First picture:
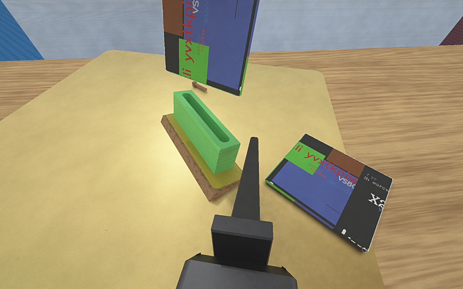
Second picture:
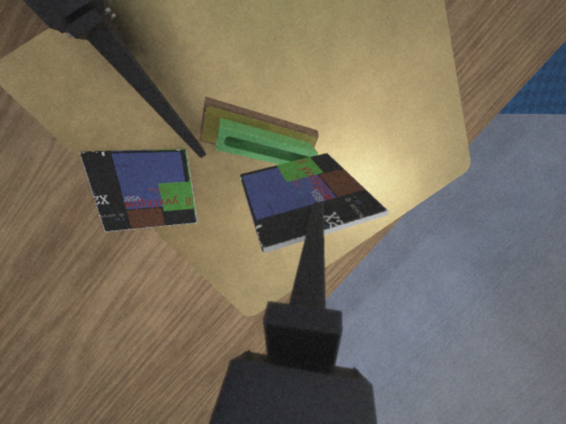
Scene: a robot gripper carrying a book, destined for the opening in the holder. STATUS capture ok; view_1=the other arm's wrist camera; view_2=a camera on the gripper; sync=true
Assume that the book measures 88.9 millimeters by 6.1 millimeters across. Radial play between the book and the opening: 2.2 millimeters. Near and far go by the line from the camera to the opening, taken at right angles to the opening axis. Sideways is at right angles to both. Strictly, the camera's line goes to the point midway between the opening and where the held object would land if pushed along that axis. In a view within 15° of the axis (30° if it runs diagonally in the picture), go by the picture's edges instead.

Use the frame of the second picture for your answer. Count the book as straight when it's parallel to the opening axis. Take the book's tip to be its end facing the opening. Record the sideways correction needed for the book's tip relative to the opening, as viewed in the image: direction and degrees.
Right, 4°
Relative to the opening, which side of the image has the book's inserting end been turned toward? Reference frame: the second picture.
Left
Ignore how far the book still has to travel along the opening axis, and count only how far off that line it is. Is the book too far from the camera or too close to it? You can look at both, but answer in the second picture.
Too far from the camera, by 7 mm.
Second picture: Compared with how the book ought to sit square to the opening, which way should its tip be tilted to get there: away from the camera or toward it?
Away from the camera
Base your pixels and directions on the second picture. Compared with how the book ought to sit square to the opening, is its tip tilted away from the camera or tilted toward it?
Toward it
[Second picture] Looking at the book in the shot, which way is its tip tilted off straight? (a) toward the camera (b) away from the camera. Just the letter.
a
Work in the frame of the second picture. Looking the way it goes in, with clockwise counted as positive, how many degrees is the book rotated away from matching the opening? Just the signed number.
-26
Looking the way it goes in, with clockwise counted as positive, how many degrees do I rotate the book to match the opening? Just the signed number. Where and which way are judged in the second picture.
+26
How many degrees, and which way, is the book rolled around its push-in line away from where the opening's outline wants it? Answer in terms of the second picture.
26° counterclockwise.
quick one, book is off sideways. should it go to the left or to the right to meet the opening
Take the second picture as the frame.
to the left
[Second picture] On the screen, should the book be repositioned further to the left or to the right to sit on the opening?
It should be repositioned further to the left.
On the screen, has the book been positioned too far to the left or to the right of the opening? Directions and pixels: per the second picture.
It has been positioned too far to the right.
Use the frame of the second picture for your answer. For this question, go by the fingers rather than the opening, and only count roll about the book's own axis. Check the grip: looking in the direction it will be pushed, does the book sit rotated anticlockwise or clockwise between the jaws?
It sits rotated anticlockwise between the jaws.
